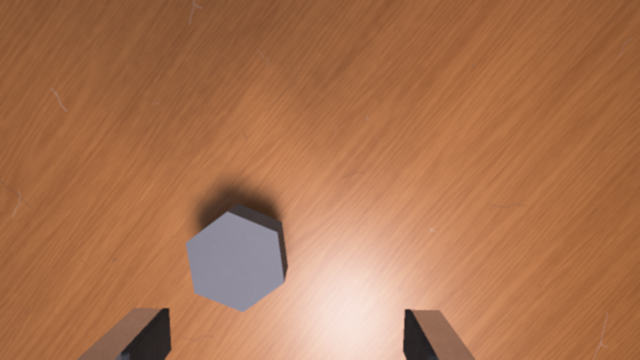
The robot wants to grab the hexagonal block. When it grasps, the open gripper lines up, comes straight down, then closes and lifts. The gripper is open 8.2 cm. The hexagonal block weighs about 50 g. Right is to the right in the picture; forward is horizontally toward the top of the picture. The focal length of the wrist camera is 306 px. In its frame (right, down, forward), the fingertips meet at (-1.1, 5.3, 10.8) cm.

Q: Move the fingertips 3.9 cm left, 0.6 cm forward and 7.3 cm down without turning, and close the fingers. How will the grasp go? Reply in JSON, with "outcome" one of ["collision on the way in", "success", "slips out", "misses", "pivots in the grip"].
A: {"outcome": "success"}

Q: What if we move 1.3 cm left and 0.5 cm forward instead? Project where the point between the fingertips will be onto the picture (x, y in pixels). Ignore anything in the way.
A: (249, 316)

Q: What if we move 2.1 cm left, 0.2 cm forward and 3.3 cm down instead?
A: (248, 280)
